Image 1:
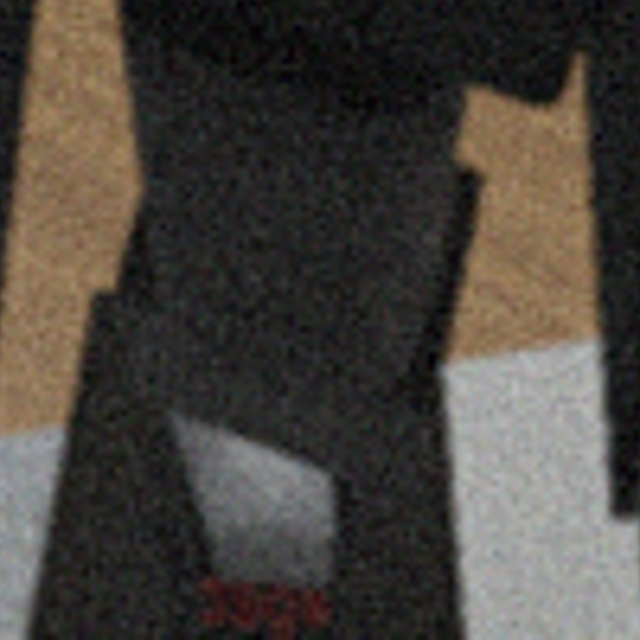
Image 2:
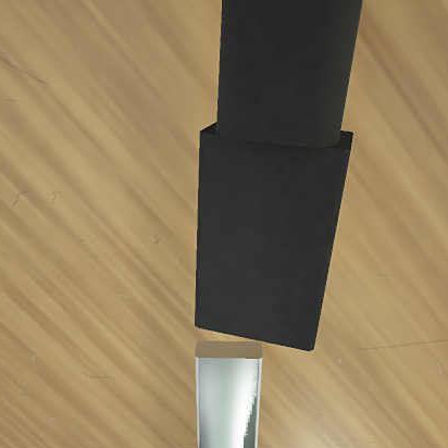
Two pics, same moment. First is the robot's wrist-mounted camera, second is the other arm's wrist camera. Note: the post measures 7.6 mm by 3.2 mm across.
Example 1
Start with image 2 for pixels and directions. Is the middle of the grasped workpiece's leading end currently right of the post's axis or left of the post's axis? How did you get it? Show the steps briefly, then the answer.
Leading end at (259, 320), post at (228, 349)
Gap along the axis ≈ 5.3 mm
Pushed straight on, it lands at (257, 360)
Its miss has a component of 28.8 px right
Scale that way ≈ 8.86 px/mm
Offset = 28.8 / 8.86 = 3.3 mm
=> right

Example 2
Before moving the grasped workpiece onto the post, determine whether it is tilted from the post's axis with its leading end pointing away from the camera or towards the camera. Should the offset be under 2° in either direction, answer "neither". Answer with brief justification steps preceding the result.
Leading end at (259, 320)
20 mm back along its center line: (280, 124)
If it were straight, that would be at (269, 123)
The difference has a component of 0.6 px towards the camera
At about 2.04 px/mm, that's 0.6 / 2.04 = 0.3 mm
Its tail end leans asin(0.3 / 20) = 1° that way, so its leading end points away from the camera
=> neither

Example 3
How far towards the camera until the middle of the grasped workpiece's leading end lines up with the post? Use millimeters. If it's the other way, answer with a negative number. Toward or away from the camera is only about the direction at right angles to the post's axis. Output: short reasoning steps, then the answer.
Leading end at (259, 320), post at (228, 349)
Gap along the axis ≈ 5.3 mm
Pushed straight on, it lands at (257, 360)
Its miss has a component of 9.8 px towards the camera
Scale that way ≈ 5.53 px/mm
Offset = 9.8 / 5.53 = 1.8 mm
=> -1.8

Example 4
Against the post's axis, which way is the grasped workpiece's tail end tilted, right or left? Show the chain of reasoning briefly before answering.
Leading end at (259, 320)
20 mm back along its center line: (280, 124)
If it were straight, that would be at (269, 123)
The difference has a component of 10.8 px right
At about 11.8 px/mm, that's 10.8 / 11.8 = 0.9 mm
Its tail end leans asin(0.9 / 20) = 3° that way, so its leading end points left
=> right

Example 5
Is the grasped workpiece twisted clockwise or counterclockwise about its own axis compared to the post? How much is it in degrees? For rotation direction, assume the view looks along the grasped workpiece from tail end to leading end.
clockwise, 15°
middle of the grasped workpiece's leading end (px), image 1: (298, 341)
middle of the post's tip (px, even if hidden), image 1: (233, 312)
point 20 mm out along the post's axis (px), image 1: (205, 187)
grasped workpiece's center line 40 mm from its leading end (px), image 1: (306, 72)
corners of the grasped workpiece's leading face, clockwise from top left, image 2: (214, 292), (320, 312), (313, 354), (192, 328)
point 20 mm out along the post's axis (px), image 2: (231, 178)
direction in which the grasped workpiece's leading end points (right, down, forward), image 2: [-0.06, 0.88, 0.47]
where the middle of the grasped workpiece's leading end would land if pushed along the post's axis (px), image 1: (303, 370)

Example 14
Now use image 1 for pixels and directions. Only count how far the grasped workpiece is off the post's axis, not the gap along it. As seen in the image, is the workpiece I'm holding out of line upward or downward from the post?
downward

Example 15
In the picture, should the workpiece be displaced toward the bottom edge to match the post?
No

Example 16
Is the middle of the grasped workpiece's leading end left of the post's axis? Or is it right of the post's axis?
right
